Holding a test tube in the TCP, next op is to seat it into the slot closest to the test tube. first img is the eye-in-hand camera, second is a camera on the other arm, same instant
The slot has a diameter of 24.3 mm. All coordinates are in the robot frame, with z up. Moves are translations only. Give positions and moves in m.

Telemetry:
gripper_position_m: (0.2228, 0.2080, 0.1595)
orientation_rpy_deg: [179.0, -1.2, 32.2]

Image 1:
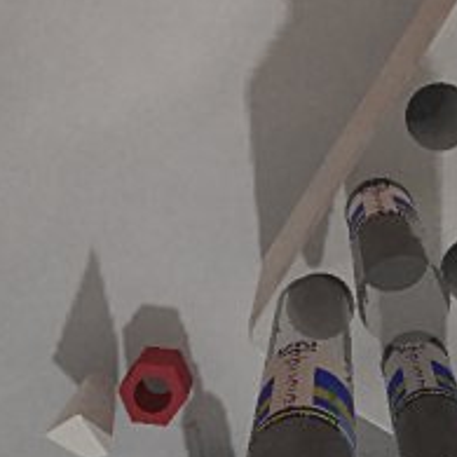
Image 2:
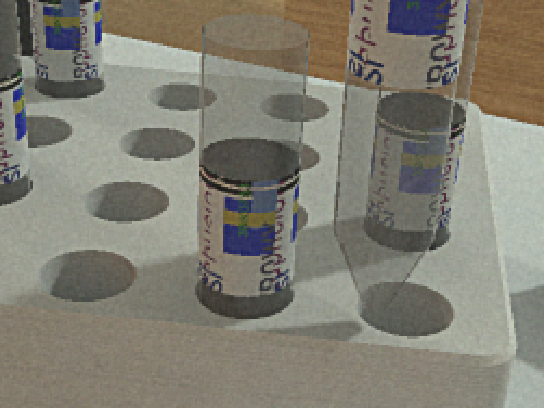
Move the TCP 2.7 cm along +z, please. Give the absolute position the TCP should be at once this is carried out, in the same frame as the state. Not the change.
(0.2228, 0.2080, 0.1865)
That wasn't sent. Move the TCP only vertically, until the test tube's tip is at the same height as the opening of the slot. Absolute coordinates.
(0.2228, 0.2080, 0.1550)
